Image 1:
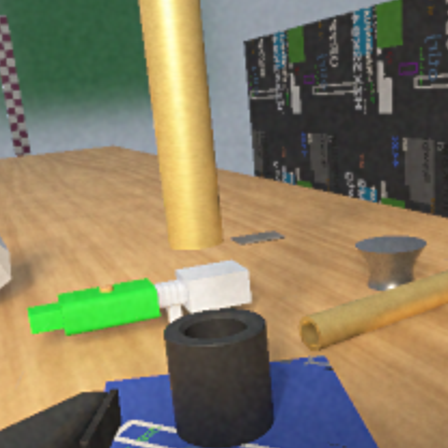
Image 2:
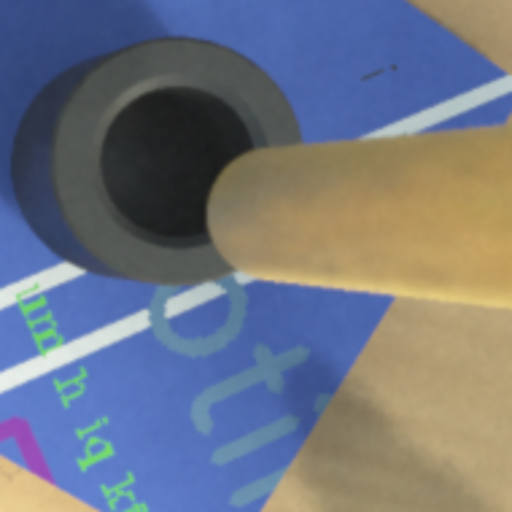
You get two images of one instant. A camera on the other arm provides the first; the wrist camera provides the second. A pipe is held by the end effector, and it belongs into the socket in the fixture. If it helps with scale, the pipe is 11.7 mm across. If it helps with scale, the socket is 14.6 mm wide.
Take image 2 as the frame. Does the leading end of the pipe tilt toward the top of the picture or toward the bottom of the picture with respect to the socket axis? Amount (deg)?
0.0°
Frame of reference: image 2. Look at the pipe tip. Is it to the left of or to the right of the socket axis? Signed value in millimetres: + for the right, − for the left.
3.6
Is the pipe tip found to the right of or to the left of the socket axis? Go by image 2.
Right
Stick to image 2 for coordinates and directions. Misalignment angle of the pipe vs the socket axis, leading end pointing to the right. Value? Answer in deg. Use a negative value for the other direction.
0.0
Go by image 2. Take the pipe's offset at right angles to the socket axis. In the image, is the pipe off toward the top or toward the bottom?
Bottom
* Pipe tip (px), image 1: [196, 243]
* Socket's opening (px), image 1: [214, 325]
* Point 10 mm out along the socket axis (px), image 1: [210, 283]
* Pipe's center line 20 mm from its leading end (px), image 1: [185, 148]
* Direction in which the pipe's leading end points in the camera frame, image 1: [0.09, 0.96, 0.28]
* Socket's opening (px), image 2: [181, 161]
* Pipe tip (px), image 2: [274, 213]
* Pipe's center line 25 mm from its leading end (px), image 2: [355, 214]
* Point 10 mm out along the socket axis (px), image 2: [204, 159]
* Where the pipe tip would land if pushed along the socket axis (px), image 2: [219, 213]
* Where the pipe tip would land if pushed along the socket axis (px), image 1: [206, 335]
